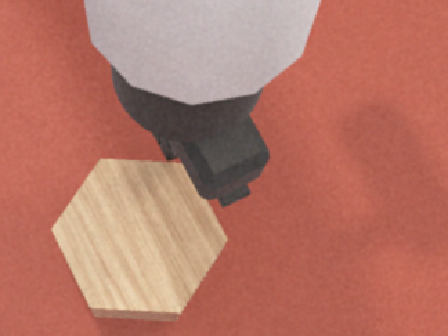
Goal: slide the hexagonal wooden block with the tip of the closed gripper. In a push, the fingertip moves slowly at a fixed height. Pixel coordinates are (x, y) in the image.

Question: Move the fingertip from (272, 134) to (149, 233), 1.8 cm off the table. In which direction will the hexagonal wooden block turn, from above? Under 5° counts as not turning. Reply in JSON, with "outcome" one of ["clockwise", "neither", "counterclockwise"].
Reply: {"outcome": "neither"}
